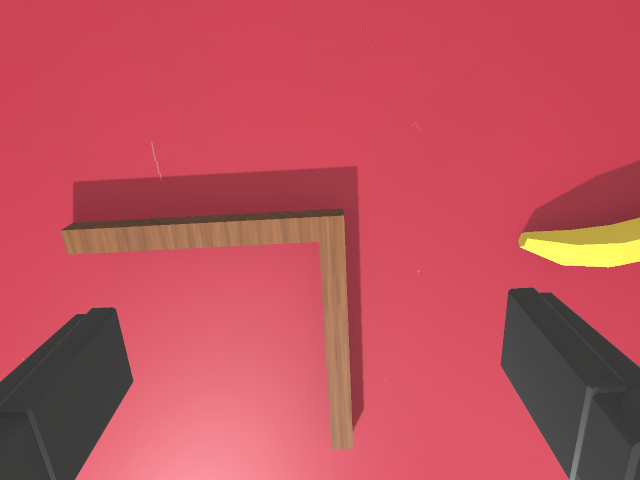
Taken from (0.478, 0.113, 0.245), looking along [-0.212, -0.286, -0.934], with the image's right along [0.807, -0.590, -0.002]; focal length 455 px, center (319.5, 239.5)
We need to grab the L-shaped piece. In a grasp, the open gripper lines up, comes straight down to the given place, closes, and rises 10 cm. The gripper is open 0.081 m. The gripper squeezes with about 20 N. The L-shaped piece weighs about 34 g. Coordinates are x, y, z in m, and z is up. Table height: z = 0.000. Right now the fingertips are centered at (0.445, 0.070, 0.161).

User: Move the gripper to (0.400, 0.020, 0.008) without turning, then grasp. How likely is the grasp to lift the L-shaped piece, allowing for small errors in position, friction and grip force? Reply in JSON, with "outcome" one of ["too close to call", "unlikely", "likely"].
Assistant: {"outcome": "likely"}

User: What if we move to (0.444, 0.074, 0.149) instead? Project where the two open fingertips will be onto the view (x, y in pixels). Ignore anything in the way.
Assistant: (131, 307) and (470, 291)

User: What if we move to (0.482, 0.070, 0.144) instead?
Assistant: (268, 223) and (618, 206)

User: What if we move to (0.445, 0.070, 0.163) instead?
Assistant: (121, 351) and (507, 334)
